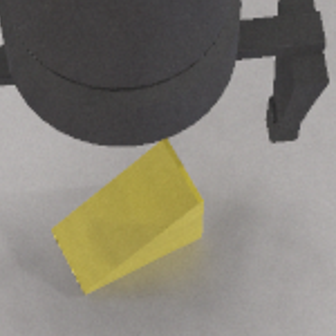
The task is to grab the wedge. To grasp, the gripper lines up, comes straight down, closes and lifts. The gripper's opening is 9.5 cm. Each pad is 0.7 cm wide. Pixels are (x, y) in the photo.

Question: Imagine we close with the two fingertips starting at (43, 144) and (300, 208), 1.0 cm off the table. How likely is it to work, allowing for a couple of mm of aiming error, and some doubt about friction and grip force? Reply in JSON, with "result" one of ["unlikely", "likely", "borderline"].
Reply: {"result": "unlikely"}
